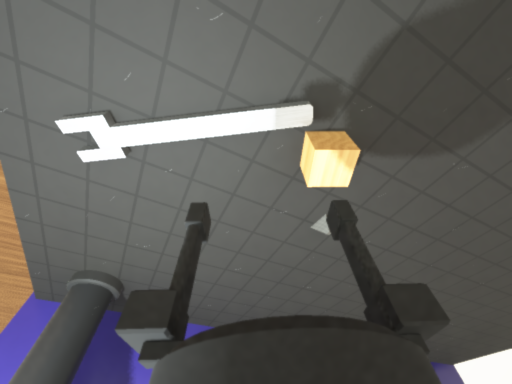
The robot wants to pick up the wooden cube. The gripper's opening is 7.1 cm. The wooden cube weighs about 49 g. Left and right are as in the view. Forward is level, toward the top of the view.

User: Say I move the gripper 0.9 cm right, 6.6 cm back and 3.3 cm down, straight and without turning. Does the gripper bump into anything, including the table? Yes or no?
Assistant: No

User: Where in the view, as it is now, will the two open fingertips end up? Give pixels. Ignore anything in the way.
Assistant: [234, 239] and [312, 237]

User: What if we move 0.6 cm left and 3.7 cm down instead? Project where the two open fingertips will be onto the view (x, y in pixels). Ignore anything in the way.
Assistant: [208, 177] and [305, 176]

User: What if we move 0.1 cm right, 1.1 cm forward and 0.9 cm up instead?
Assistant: [207, 210] and [340, 207]
